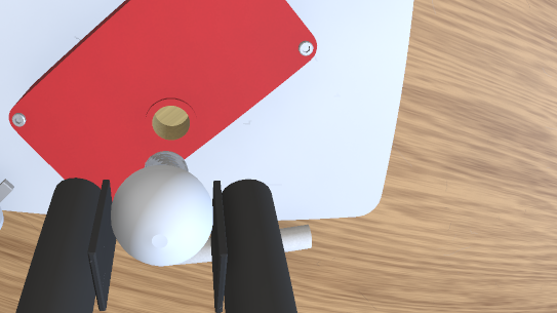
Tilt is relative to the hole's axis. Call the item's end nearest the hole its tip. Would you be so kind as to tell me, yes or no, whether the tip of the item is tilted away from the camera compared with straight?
Yes
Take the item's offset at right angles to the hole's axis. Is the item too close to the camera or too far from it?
Too close
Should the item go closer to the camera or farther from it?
Farther
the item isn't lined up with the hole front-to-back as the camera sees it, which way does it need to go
back, away from the camera
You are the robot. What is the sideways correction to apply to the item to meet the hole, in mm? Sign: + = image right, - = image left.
+1 mm
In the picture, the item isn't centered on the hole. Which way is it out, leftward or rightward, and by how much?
Leftward, 1 mm
